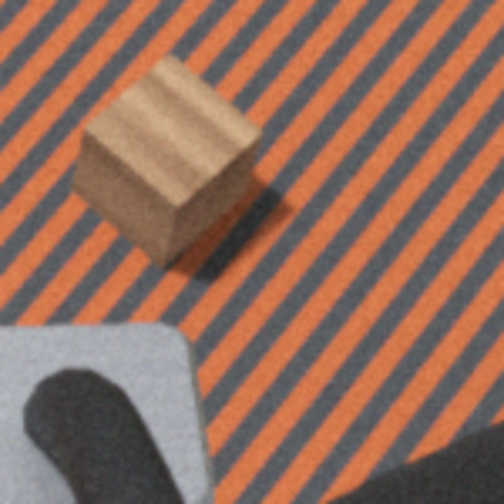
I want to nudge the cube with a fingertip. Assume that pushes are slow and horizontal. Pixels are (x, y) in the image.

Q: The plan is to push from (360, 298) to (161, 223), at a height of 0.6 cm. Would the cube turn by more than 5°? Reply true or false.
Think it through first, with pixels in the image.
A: In the image, it goes mostly left.
The center of mass is at (165, 161). Projected to the push's height, it's at (160, 180).
The push's line passes below the center of mass.
Pushing left, below the center of mass, turns it clockwise.
Answer: true
